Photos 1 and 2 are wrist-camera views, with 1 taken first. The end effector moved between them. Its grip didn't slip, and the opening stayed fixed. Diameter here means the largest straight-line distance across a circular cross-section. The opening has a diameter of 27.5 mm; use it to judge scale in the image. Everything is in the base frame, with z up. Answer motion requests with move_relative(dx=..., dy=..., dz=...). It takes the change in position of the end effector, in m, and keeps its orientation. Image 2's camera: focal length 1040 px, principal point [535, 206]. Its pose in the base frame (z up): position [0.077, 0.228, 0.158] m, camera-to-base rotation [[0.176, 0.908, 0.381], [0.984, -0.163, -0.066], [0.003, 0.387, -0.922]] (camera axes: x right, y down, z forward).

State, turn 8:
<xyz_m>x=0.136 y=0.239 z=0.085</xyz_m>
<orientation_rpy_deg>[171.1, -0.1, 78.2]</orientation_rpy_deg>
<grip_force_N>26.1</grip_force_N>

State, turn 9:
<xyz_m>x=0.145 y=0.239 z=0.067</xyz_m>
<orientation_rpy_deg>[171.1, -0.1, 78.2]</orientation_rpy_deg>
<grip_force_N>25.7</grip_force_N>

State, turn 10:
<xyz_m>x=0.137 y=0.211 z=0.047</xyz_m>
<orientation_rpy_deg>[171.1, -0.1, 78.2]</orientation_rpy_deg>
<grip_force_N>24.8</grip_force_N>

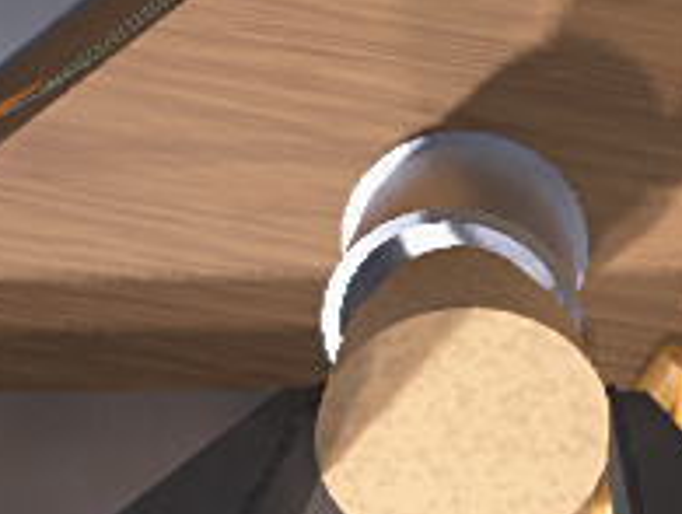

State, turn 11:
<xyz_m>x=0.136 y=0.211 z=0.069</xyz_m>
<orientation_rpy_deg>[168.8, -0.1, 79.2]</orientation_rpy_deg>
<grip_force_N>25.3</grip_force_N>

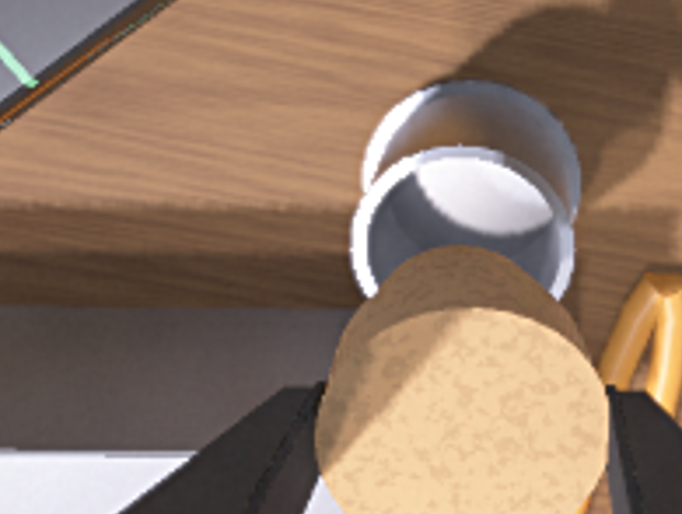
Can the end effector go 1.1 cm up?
move_relative(dx=0.000, dy=0.000, dz=0.011)
